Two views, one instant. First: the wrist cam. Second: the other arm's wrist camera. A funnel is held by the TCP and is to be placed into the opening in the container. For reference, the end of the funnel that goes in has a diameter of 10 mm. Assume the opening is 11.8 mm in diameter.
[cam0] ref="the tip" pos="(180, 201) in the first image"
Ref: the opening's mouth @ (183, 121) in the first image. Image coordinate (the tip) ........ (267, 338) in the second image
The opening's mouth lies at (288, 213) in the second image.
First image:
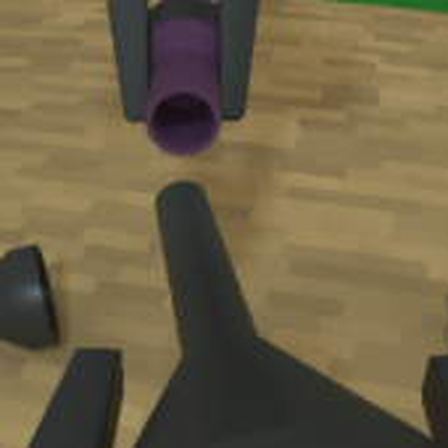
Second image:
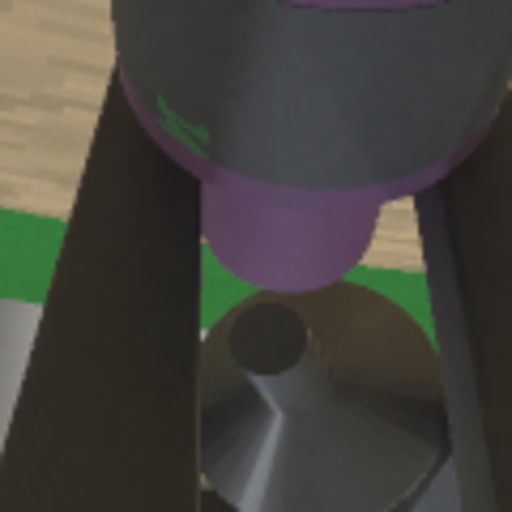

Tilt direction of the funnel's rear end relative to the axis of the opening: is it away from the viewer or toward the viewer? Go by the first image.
Away

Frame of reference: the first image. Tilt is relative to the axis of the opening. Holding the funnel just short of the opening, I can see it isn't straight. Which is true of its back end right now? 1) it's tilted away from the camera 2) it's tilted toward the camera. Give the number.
1

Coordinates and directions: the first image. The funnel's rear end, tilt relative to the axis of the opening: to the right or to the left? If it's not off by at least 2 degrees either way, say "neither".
Right

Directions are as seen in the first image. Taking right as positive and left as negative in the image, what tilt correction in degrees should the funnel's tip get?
11°

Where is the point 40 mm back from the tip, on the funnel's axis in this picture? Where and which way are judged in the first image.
(241, 423)

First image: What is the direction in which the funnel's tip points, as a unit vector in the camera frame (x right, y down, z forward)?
[-0.20, -0.65, 0.74]

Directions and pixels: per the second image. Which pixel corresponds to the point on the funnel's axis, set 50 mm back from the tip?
(311, 400)

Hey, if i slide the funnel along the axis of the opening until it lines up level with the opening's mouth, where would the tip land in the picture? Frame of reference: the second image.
(288, 210)

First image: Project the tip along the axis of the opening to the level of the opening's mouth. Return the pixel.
(183, 123)

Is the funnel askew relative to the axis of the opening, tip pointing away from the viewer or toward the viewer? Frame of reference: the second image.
Toward
